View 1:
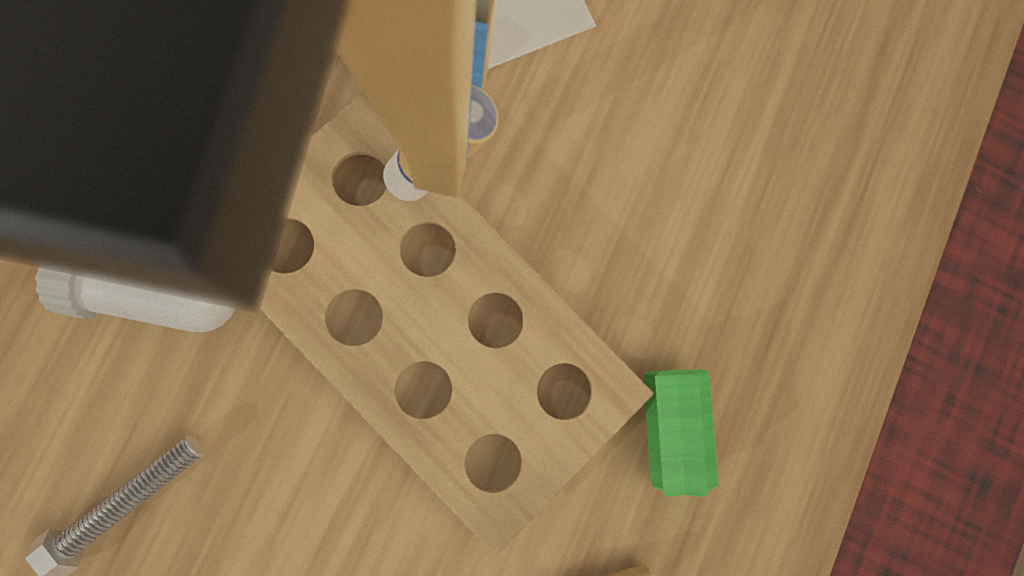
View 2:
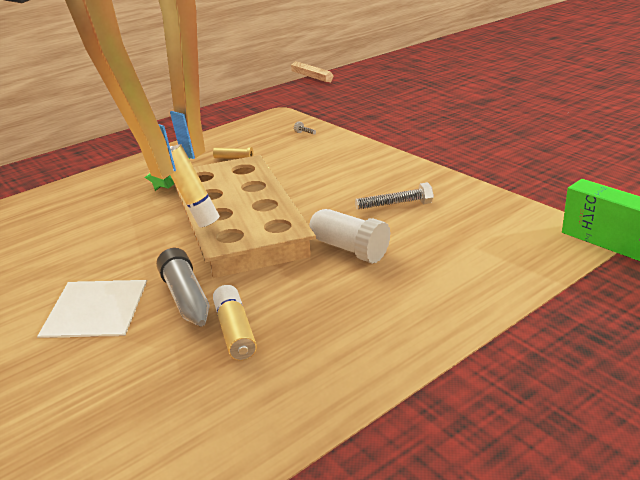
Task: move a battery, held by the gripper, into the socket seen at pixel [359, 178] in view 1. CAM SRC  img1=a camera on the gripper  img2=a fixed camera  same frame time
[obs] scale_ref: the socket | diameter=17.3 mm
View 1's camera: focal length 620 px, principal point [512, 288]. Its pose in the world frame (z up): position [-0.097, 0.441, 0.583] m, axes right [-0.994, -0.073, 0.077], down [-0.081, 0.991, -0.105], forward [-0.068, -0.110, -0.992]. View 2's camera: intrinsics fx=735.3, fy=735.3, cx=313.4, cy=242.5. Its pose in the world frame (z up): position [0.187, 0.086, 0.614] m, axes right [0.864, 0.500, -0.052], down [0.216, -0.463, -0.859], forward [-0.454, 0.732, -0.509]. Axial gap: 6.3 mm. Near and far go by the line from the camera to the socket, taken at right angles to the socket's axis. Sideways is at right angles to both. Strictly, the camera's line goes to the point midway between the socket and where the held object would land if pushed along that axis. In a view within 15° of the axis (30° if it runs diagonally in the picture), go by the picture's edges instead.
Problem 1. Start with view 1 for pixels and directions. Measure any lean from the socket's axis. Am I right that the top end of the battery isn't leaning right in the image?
No
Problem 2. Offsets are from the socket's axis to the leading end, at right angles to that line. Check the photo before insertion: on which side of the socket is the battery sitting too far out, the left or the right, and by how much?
The right, 13 mm
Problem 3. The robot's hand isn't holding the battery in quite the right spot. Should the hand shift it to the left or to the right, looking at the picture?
It should shift it to the left.
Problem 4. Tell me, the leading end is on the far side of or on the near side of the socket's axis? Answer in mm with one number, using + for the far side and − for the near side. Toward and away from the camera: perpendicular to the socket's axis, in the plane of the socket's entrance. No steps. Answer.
-8
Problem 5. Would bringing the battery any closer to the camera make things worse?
Yes
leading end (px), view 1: [406, 178]
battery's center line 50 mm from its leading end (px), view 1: [471, 112]
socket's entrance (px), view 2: [229, 235]
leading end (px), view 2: [209, 221]
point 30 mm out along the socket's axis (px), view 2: [224, 191]
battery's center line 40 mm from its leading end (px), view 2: [178, 164]
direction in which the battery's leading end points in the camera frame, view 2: [0.41, 0.84, 0.36]
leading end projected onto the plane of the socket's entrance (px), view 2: [210, 230]
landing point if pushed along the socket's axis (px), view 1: [408, 184]
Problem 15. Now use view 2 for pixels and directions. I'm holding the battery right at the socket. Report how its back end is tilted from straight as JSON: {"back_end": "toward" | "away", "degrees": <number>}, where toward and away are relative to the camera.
{"back_end": "away", "degrees": 10.9}
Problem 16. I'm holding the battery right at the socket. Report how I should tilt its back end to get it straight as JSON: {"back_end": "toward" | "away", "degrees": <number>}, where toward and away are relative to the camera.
{"back_end": "toward", "degrees": 10.9}
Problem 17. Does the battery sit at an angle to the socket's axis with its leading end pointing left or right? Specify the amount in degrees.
right, 19.6°
